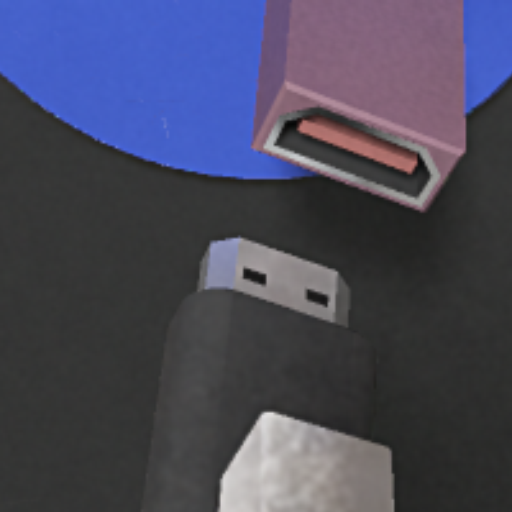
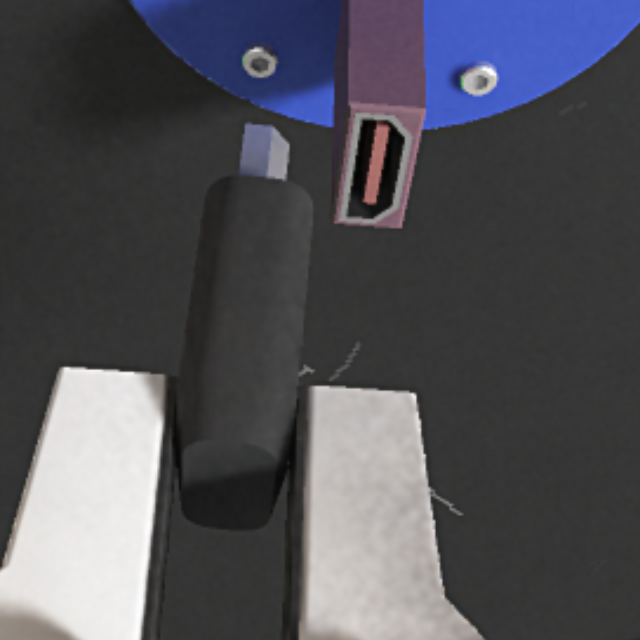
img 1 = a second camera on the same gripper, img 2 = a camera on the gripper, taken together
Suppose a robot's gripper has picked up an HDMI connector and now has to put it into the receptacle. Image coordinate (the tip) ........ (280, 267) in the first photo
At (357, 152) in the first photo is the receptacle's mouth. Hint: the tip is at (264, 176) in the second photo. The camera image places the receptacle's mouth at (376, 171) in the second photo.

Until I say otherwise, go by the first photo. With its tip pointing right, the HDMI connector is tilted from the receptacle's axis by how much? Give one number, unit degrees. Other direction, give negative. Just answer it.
1
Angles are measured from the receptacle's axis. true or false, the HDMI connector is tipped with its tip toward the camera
true
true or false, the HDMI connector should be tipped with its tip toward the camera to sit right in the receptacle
false
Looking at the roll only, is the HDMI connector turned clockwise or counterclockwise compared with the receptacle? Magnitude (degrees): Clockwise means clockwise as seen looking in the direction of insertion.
0 degrees
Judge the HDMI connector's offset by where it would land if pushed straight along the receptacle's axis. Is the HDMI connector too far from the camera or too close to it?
Too far from the camera, by 10 mm.
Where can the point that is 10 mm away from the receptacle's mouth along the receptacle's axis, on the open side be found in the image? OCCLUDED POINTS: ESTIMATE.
(354, 231)
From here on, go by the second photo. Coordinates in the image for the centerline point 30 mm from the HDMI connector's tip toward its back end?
(236, 413)
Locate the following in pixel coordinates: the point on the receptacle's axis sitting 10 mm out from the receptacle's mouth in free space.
(376, 241)
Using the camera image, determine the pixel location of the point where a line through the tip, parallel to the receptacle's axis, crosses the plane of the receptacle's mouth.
(266, 145)
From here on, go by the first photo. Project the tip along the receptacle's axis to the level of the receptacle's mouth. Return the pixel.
(282, 234)
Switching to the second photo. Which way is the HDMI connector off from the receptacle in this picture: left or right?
left
